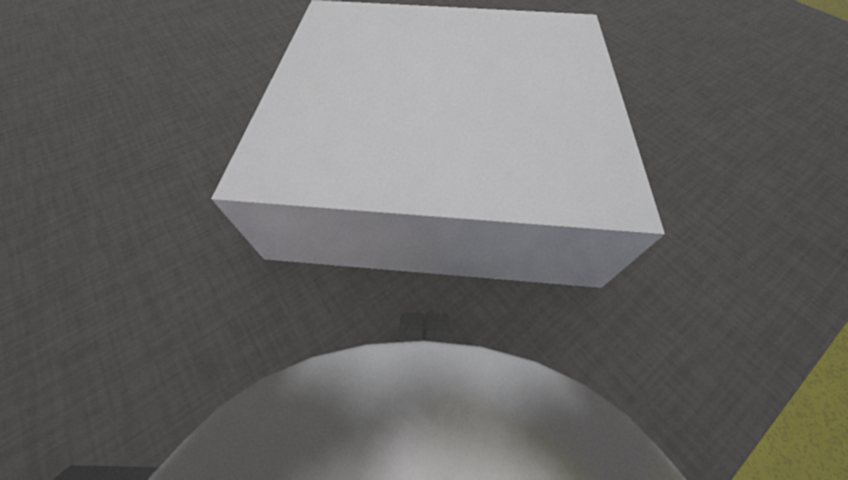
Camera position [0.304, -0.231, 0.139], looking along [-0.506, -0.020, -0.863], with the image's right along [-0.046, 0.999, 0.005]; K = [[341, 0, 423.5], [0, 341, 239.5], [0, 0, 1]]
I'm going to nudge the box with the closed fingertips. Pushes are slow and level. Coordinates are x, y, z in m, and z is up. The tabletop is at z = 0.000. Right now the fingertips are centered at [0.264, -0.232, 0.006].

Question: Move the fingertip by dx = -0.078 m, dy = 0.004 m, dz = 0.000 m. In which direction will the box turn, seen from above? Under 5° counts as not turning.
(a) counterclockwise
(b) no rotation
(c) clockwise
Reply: b
